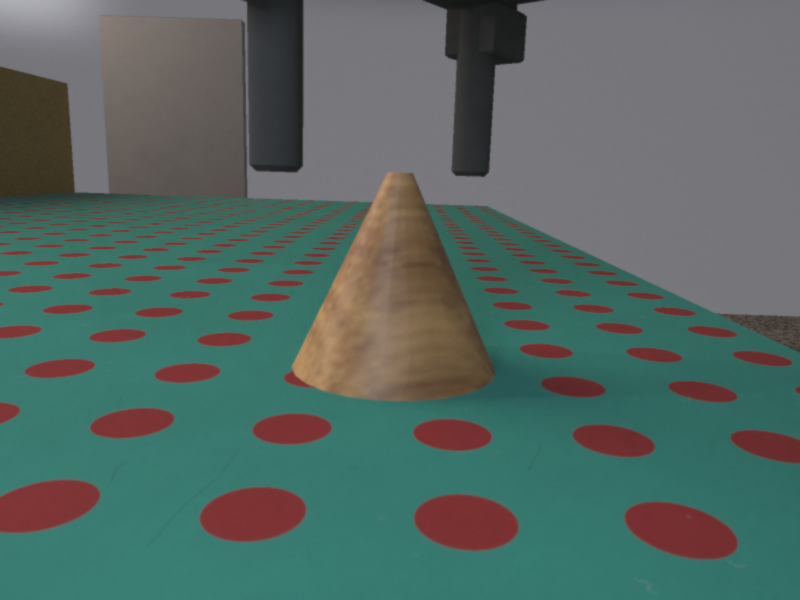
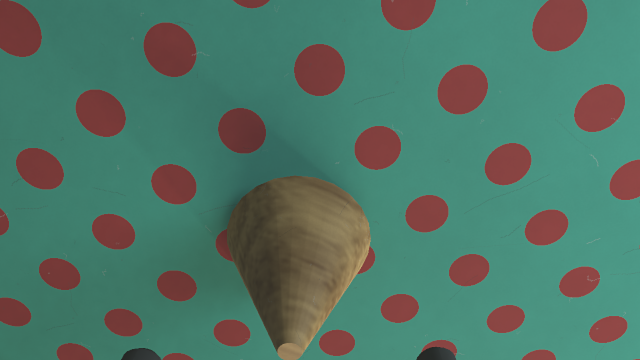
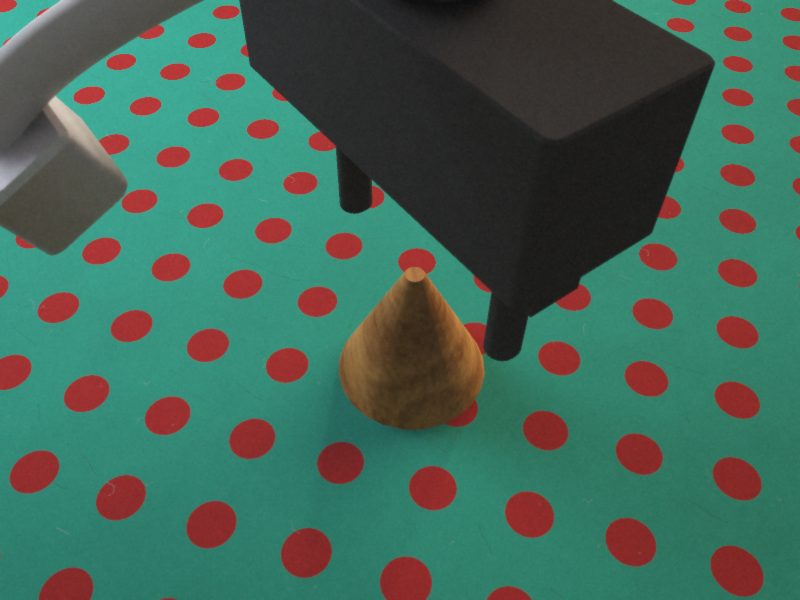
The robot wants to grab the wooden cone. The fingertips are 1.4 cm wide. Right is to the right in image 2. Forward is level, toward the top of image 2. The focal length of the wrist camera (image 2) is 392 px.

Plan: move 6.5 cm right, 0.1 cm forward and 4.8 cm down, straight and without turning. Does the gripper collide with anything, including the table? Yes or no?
Yes

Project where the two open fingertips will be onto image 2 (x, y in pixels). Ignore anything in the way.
(351, 265) and (538, 265)
